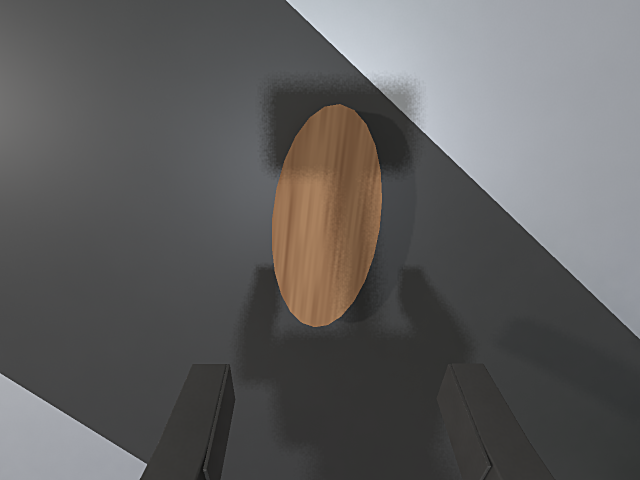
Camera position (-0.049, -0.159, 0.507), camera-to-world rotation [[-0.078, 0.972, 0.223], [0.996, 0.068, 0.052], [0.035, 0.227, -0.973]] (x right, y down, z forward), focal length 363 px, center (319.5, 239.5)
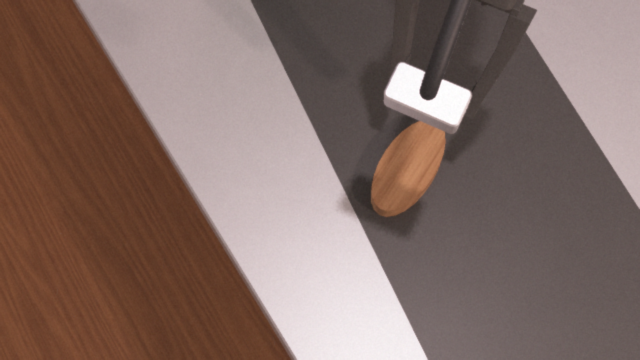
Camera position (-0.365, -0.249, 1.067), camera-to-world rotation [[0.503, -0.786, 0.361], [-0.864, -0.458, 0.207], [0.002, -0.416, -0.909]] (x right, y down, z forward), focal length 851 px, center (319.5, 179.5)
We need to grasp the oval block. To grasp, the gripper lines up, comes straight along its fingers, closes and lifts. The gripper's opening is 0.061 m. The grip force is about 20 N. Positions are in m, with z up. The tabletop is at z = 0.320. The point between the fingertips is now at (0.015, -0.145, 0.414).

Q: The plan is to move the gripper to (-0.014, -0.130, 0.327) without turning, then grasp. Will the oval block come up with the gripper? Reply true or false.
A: false

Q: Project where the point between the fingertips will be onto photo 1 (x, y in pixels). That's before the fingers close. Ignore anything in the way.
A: (357, 229)

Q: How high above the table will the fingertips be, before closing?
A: 0.007 m

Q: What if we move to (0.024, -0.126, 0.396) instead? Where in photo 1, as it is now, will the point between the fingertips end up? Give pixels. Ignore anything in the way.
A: (386, 376)

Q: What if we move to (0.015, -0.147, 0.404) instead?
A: (331, 361)
